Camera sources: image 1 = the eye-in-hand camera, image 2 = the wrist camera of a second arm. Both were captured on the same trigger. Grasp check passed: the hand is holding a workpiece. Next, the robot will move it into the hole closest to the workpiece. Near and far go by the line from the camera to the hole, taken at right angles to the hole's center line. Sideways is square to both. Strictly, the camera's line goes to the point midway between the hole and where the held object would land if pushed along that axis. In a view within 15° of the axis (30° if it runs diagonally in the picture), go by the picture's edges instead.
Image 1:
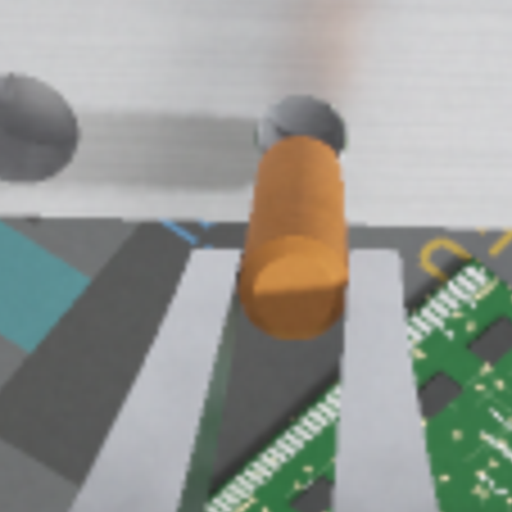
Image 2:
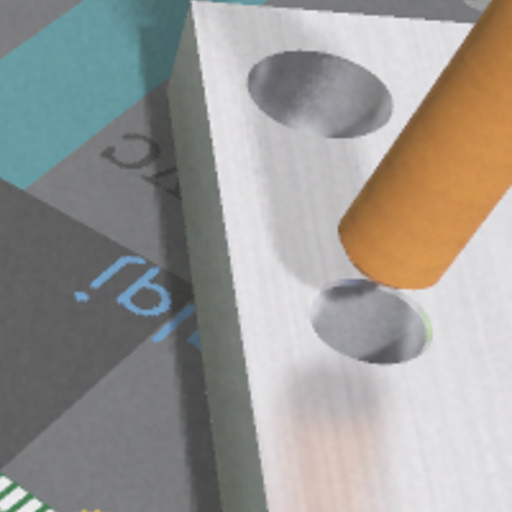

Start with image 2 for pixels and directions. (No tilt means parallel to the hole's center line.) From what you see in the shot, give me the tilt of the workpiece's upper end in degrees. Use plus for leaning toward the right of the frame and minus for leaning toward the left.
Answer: 11.9°
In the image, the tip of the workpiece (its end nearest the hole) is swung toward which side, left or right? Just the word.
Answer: left
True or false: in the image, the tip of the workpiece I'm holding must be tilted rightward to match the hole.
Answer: True
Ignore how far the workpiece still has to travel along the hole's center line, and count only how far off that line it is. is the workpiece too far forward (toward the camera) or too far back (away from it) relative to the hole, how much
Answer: too far forward, 1 mm
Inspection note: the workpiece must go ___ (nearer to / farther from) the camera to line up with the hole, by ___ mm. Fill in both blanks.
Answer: Farther from, 1 mm
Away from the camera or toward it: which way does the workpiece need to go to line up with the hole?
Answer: away
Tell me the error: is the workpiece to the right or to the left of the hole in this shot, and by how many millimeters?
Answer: To the left, 1 millimeter
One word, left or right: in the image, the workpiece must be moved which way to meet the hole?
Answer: right
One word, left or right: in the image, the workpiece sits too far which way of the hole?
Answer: left
